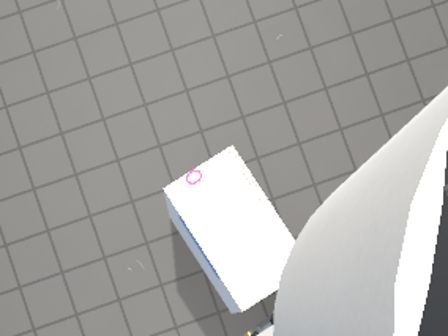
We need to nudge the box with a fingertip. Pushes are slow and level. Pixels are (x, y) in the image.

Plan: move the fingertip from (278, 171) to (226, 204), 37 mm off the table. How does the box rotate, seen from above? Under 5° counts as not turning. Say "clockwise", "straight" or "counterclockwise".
counterclockwise
